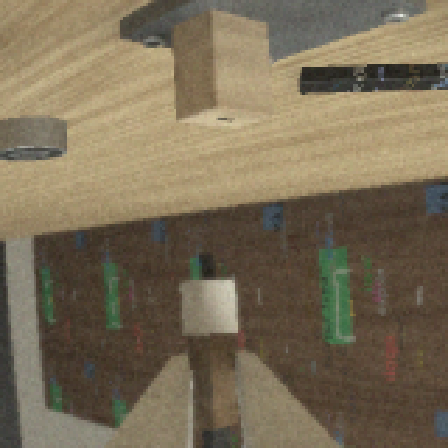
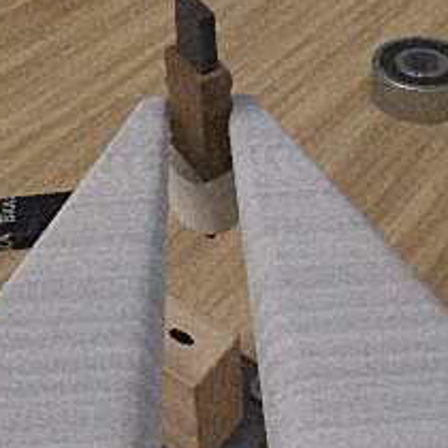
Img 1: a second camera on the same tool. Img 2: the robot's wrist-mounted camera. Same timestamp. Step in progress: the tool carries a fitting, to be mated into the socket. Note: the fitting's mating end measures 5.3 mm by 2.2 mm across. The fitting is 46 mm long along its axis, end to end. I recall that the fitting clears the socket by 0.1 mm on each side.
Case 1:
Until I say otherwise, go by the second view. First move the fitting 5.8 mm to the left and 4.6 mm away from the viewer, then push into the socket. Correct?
No. Swing the fitting's back end 7 degrees away from the viewer, pivoting on its leading end. Roll it 20 degrees anticlockwise, as seen from its back end. Then make that move, and push it straight in.
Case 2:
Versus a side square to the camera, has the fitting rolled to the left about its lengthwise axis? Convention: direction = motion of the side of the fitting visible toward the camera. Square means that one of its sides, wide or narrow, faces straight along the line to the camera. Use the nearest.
No
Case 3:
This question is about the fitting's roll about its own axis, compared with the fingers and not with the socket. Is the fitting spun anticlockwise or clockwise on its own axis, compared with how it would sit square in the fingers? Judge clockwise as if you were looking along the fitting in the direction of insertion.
Anticlockwise
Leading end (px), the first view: (206, 254)
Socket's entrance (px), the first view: (225, 119)
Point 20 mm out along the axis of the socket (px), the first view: (231, 209)
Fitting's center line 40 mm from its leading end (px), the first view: (216, 443)
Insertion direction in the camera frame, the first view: [-0.06, -1.00, 0.01]
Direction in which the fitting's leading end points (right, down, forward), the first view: [-0.05, -0.99, 0.13]
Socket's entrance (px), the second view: (181, 336)
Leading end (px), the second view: (205, 228)
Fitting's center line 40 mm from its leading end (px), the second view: (195, 38)
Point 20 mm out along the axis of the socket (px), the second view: (174, 254)
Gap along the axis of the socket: 29.6 mm
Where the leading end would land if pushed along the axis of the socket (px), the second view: (214, 354)
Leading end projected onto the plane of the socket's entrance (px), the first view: (198, 116)
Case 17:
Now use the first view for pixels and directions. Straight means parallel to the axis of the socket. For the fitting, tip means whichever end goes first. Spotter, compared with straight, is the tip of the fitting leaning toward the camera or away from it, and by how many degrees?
Away from the camera, 7°
